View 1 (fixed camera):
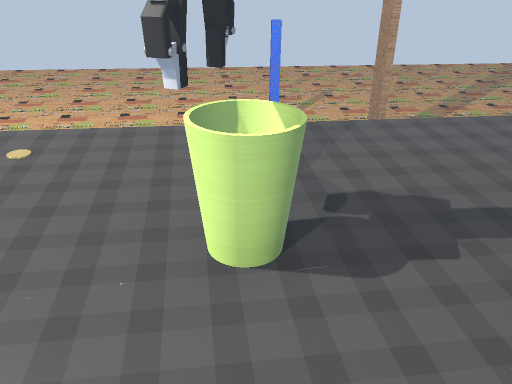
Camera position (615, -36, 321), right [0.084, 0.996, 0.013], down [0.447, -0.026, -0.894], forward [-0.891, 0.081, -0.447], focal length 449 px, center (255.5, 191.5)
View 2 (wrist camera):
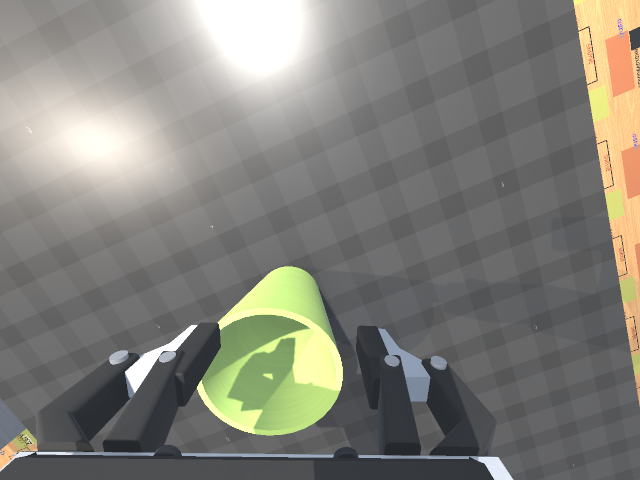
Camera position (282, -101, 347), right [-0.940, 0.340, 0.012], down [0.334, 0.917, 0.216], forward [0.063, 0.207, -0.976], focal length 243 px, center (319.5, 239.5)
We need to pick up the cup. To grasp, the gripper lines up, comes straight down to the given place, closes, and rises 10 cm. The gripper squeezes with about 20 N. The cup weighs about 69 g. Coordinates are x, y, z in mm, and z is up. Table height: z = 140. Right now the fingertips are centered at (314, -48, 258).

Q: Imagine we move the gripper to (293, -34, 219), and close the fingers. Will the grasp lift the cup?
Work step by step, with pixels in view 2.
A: Open fingertips: (291, 303) and (388, 305)
Their height above the table: 79 mm
Way in: a finger hits the cup at (283, 310).
Answer: No
